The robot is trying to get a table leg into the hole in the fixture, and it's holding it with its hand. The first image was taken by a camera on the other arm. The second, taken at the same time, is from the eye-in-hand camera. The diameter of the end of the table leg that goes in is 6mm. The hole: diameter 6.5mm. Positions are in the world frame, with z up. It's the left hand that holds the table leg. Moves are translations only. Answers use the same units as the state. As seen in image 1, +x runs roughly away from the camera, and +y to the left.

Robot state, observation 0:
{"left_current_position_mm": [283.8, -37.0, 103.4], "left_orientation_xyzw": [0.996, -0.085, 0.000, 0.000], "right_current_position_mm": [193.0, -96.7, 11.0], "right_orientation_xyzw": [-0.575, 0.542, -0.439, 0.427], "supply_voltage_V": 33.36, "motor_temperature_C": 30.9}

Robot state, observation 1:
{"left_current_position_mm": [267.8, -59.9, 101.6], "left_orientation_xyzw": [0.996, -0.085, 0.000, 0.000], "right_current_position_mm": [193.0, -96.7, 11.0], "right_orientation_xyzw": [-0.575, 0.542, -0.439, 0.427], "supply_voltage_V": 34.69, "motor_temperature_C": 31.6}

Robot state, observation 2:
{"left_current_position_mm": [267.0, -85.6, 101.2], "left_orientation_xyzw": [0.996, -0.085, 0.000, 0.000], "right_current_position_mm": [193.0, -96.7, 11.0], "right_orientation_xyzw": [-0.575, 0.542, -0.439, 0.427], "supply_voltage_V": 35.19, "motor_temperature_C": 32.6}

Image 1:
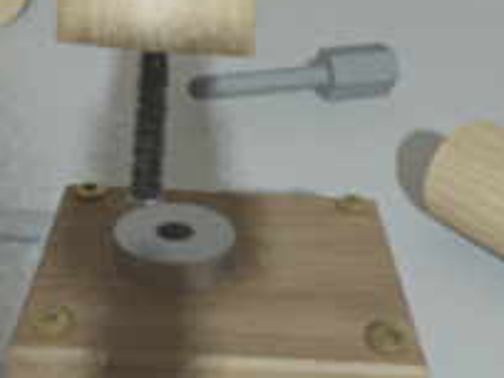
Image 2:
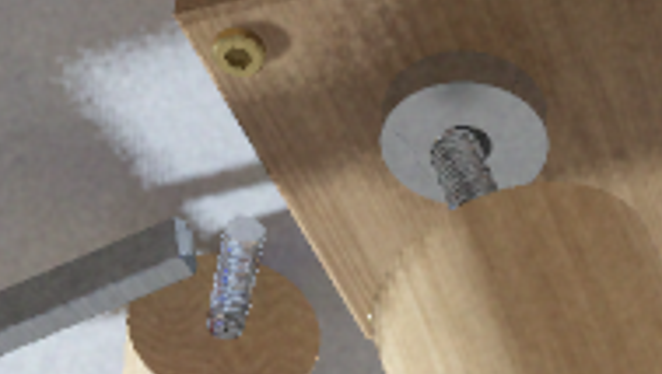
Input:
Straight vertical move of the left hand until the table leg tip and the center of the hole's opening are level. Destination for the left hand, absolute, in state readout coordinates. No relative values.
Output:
[267.0, -85.6, 95.8]

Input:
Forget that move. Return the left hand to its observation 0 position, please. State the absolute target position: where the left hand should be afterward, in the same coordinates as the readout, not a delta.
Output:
[283.8, -37.0, 103.4]
